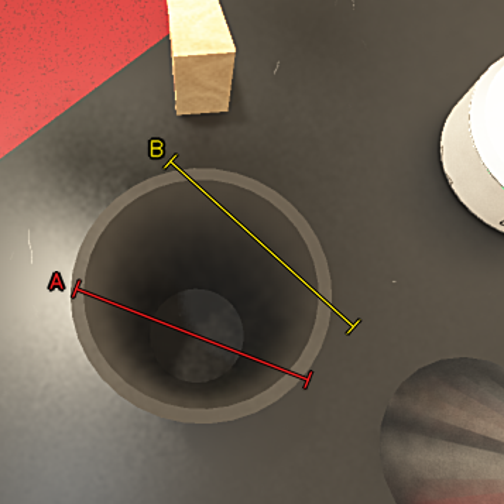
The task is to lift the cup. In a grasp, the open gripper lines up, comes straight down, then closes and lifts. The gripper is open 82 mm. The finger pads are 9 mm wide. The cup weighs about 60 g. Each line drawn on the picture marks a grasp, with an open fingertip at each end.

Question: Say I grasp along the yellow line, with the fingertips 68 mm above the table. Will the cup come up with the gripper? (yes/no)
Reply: no
